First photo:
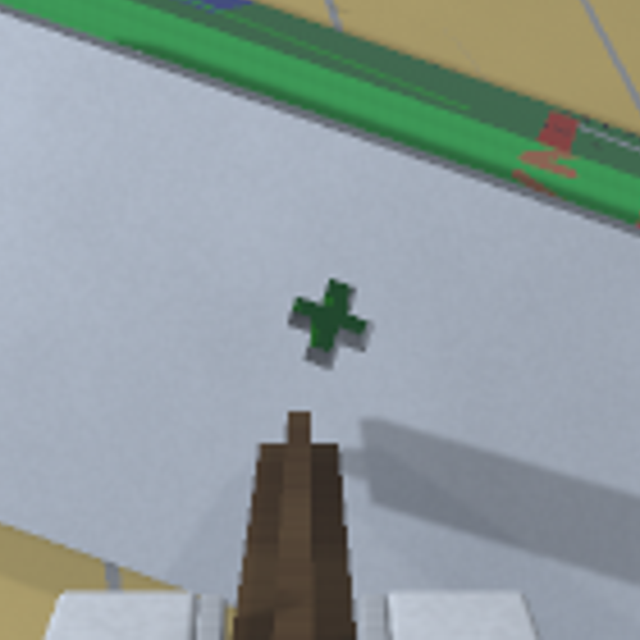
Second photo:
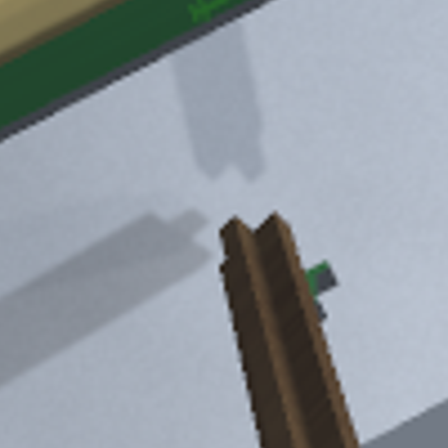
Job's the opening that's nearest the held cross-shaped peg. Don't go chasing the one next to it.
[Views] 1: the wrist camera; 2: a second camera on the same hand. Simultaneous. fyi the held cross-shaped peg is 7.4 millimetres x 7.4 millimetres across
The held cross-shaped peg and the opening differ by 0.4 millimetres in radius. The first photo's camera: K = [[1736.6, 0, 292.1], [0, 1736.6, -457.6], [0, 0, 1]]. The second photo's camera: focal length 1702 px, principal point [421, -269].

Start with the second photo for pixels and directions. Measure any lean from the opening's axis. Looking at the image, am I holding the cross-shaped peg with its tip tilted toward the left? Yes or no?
Yes
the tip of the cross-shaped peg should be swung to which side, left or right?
right
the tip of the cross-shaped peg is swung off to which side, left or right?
left
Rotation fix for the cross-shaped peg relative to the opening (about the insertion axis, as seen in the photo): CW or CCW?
CW
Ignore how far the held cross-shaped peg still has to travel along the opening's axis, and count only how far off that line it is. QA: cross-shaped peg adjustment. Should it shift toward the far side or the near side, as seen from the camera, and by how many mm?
Far side, 8.8 mm
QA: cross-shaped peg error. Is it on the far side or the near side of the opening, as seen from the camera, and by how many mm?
Near side, 8.8 mm
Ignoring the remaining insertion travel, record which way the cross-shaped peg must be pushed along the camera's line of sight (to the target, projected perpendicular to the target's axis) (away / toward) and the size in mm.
Away, 8.8 mm
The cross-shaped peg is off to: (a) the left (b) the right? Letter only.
a
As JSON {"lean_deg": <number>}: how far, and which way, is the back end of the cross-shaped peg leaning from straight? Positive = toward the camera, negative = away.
{"lean_deg": -7}
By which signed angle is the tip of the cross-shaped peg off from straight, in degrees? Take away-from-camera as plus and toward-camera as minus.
-7°
